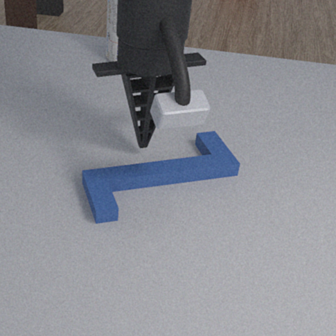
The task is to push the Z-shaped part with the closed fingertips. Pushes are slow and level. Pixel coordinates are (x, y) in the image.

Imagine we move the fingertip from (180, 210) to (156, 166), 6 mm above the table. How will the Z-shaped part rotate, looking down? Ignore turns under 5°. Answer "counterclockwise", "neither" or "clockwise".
neither
